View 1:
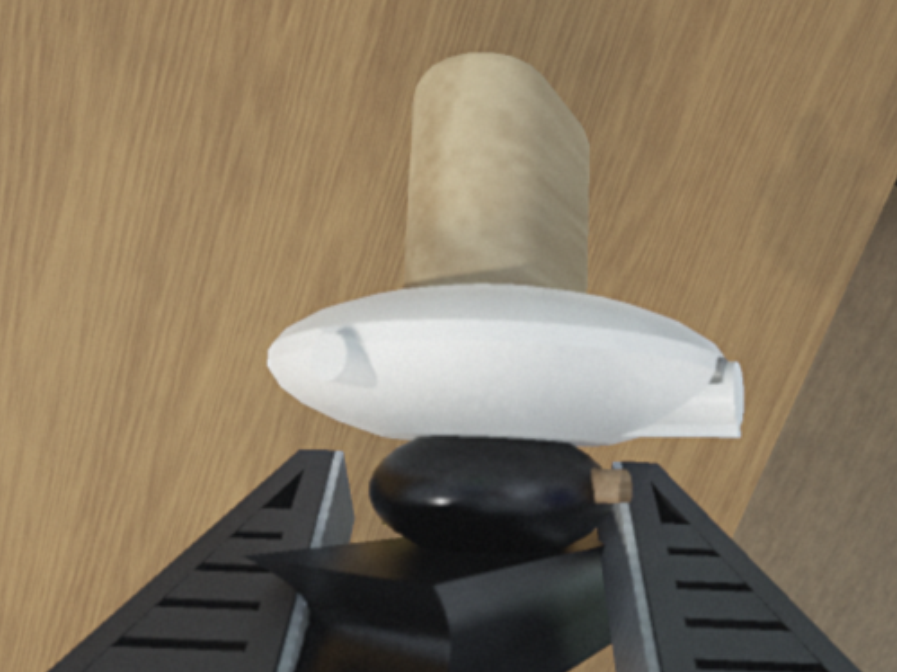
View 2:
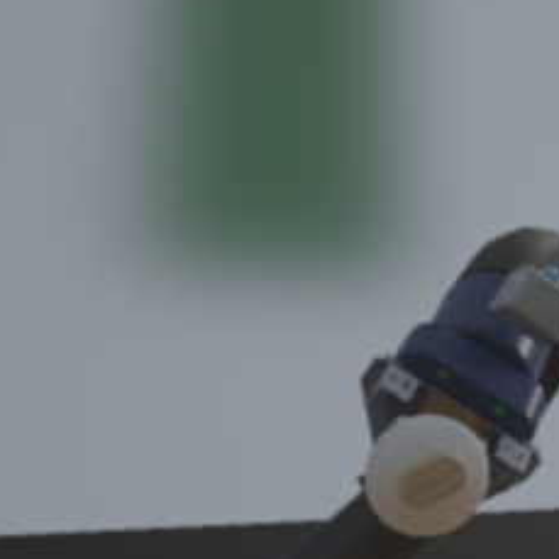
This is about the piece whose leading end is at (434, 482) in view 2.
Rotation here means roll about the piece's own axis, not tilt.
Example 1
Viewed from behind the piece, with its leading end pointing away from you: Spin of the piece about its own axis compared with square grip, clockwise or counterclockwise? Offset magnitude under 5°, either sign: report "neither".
counterclockwise
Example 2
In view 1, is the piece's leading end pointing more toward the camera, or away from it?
away
